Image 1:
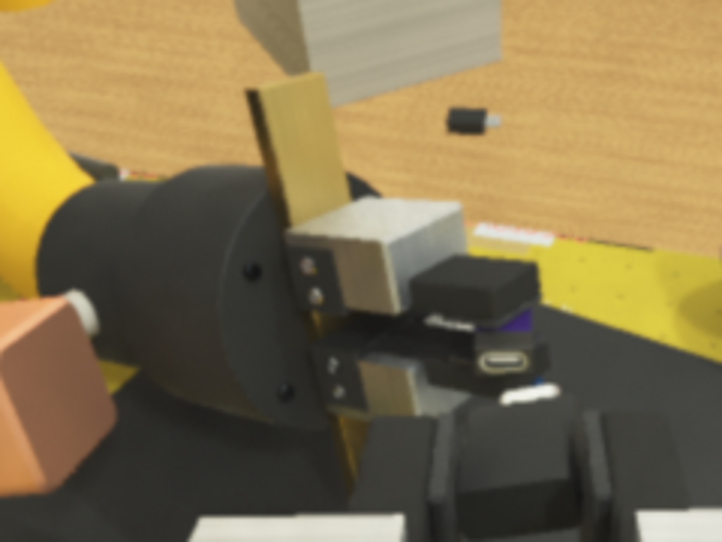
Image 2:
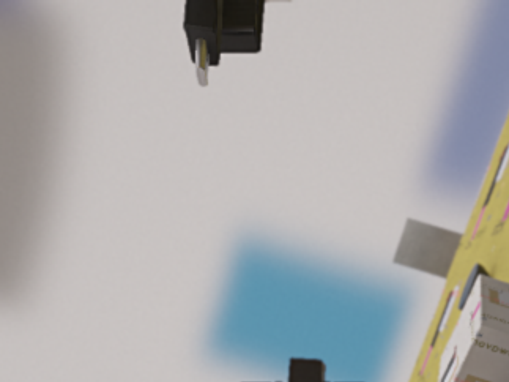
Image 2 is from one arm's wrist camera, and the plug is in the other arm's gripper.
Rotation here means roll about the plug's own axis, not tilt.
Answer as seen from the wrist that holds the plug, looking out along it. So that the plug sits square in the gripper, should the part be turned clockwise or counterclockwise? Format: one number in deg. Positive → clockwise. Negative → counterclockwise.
12

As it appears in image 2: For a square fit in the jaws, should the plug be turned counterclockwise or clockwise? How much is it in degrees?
Counterclockwise, 12°

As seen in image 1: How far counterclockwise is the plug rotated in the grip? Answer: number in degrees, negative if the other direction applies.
12
